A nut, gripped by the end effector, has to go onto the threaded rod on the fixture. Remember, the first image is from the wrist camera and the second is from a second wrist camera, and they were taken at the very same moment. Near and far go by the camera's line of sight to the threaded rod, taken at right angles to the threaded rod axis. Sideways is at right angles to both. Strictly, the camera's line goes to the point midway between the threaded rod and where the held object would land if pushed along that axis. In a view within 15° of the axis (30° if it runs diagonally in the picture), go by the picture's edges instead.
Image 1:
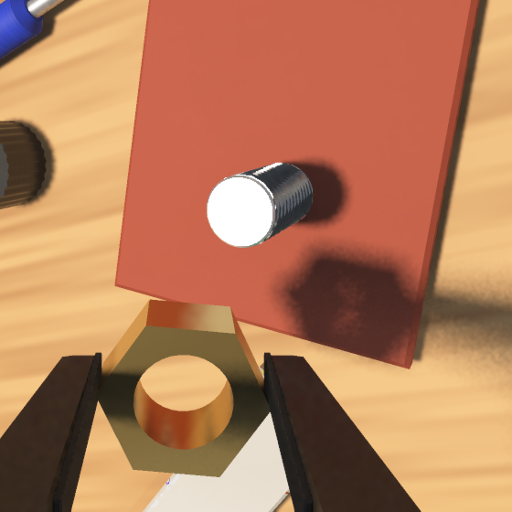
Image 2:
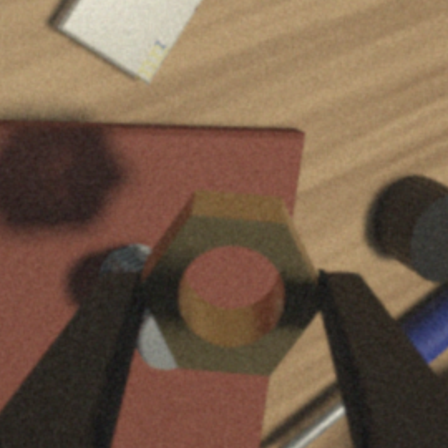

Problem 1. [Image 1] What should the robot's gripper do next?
Swing the nut's tail end 24 deg to the left and 3 deg toward the top of the picture, pivoting on its leading end. Move the nut 2 mm to the right and 19 mm toward the top of the picture. Then push it straight on.
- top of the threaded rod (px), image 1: (239, 211)
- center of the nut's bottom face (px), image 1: (183, 368)
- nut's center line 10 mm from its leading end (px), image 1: (183, 401)
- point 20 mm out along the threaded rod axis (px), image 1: (187, 233)
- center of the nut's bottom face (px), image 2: (231, 263)
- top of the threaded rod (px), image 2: (174, 336)
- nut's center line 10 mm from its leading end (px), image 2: (231, 296)
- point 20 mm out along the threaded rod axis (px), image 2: (227, 409)
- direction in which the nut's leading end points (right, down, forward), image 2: [0.00, -0.14, 0.99]
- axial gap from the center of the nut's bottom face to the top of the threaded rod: 18 mm
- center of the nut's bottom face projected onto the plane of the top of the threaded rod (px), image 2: (183, 215)
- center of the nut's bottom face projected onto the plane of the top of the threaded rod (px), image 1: (229, 331)
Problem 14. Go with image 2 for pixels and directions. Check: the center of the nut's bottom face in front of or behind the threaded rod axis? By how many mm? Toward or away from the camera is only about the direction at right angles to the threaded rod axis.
15 mm in front
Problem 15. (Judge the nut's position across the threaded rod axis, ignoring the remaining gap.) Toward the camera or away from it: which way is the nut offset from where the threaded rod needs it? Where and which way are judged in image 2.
Toward
